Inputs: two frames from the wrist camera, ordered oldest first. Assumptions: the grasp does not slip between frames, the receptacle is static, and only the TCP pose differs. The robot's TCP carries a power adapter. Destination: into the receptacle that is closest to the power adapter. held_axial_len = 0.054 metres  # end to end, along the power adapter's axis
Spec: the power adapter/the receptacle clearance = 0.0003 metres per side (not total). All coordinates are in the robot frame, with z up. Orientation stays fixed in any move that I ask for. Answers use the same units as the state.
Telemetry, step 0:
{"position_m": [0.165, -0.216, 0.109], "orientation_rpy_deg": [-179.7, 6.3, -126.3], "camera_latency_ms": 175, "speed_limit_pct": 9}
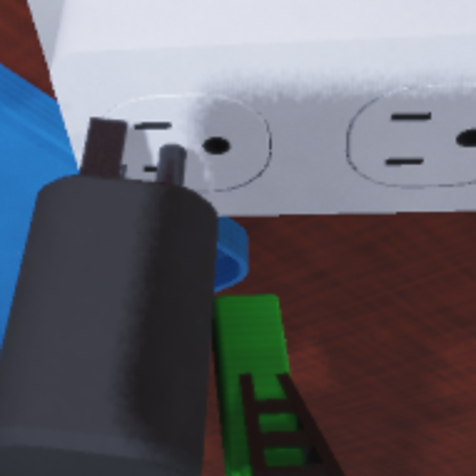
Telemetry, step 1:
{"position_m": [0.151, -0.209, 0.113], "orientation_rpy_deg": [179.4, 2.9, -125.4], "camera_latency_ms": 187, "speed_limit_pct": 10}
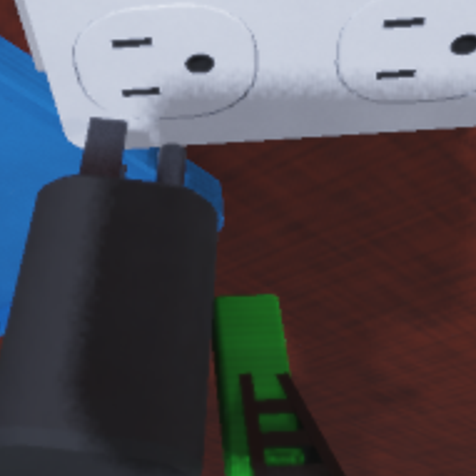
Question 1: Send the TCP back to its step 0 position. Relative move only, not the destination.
[0.014, -0.007, -0.004]
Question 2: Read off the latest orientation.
[179.4, 2.9, -125.4]
